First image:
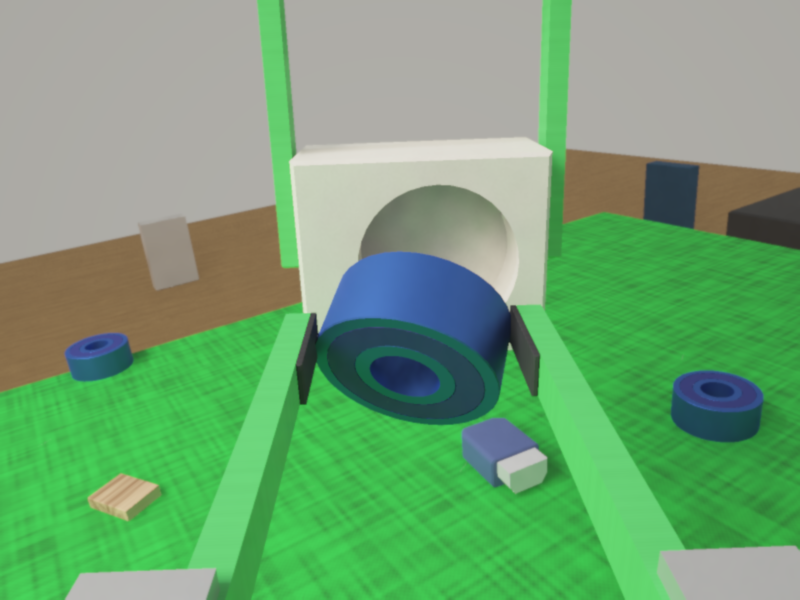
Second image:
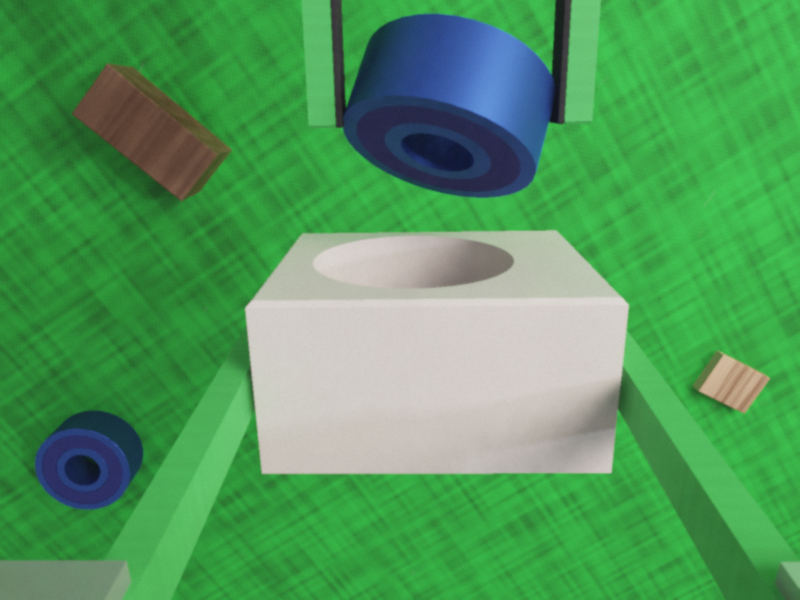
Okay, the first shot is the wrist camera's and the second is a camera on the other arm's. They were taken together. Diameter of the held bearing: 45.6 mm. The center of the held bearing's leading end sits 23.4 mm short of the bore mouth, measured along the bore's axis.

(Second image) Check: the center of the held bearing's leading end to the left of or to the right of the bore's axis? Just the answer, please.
right
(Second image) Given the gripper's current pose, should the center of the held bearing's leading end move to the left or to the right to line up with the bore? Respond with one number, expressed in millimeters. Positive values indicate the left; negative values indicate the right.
5.6
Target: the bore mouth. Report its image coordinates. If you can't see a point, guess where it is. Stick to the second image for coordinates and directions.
x=413, y=258
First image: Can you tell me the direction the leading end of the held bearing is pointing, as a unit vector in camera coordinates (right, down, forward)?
[0.25, -0.76, 0.60]
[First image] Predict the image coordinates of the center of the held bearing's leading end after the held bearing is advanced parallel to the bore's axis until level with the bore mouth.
x=419, y=284
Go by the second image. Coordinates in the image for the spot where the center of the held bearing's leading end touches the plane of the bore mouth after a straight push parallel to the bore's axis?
x=437, y=252
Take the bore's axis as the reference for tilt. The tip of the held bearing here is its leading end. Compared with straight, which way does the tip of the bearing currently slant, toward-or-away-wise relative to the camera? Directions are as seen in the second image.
Toward the camera
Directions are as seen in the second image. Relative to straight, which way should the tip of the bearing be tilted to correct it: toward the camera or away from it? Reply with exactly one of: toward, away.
away
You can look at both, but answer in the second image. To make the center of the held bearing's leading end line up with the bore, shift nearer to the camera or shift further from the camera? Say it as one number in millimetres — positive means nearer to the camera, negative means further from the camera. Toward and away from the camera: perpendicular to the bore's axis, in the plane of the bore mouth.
5.7
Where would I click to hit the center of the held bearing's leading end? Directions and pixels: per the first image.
x=422, y=313
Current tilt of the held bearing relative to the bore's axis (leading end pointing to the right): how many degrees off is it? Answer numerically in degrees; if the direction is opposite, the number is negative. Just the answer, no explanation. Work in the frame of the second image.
-16
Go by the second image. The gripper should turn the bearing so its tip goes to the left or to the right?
So the tip goes to the right.
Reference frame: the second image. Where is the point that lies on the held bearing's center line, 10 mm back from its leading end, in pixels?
x=448, y=114
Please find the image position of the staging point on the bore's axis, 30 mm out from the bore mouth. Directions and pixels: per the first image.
x=447, y=301
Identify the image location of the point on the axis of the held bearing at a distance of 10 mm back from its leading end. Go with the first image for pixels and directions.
x=413, y=345
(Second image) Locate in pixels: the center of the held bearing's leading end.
x=437, y=153
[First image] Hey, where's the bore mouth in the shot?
x=438, y=265
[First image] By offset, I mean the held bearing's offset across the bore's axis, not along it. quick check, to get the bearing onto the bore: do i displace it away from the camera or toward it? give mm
toward the camera, 4.7 mm
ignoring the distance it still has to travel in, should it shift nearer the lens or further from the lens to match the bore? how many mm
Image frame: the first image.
nearer the lens, 4.7 mm
